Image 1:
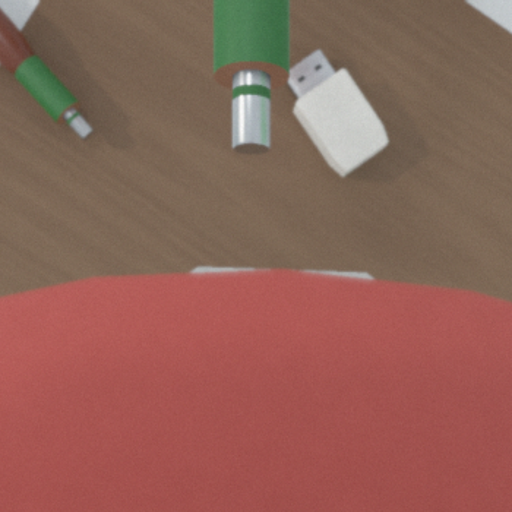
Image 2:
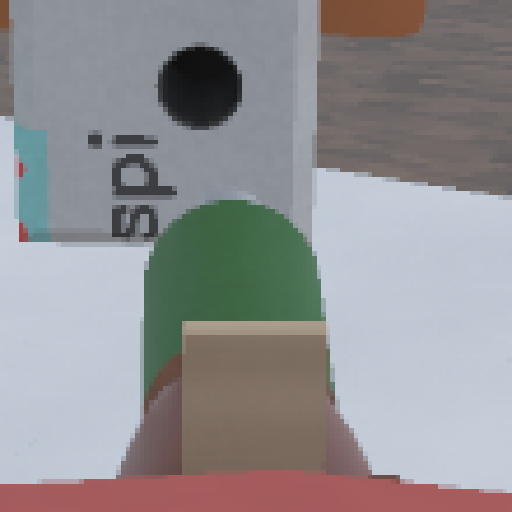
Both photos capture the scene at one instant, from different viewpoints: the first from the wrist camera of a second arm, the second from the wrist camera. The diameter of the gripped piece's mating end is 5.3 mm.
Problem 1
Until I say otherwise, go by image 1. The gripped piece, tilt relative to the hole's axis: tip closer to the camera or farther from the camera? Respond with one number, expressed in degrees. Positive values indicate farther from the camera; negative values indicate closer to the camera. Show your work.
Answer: Tip at [251, 149]
10 mm back along its center line: [251, 77]
If it were straight, that would be at [254, 78]
The difference has a component of 0.6 px closer to the camera
At about 3.06 px/mm, that's 0.6 / 3.06 = 0.2 mm
Its rear end leans asin(0.2 / 10) = 1° that way, so its tip points farther from the camera
Answer: 1

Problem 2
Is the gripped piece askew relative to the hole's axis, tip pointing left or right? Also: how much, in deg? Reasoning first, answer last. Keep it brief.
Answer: Tip at [251, 149]
10 mm back along its center line: [251, 77]
If it were straight, that would be at [254, 78]
The difference has a component of 2.6 px left
At about 7.19 px/mm, that's 2.6 / 7.19 = 0.4 mm
Its rear end leans asin(0.4 / 10) = 2° that way, so its tip points right
Answer: 2° right

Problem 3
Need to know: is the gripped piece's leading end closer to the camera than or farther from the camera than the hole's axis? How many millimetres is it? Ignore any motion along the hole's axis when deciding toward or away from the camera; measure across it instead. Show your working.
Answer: Image 1: tip at [251, 149], hole at [262, 298]
Image 2: tip at [228, 227], hole at [200, 87]
Let g be the gap along the axis, d the offset away from image 1's camera, and s the offset to the right in image 1
s ≈ -2.3 mm
In image 1 it looks 20.5 mm out along the axis: 0.99 g - 0.15 d = 20.5
In image 2 it looks 8.4 mm out along the axis: 0.31 g + 0.95 d + 0.1 s = 8.4
Solving: g = 21.0 mm, d = 2.2 mm
Answer: 2.2 mm farther

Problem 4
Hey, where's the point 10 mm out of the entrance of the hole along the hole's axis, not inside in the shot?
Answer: [265, 225]

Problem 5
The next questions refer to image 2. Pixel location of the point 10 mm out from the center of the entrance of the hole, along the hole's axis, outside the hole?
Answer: [196, 135]

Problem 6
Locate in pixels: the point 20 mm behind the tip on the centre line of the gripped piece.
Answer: [235, 348]

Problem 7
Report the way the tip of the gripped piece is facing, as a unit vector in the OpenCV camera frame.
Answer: [-0.02, -0.54, 0.84]

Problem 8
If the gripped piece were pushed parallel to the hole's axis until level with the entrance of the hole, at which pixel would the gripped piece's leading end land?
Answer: [233, 118]

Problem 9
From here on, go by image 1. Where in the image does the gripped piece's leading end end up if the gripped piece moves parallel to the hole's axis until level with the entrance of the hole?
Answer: [245, 300]
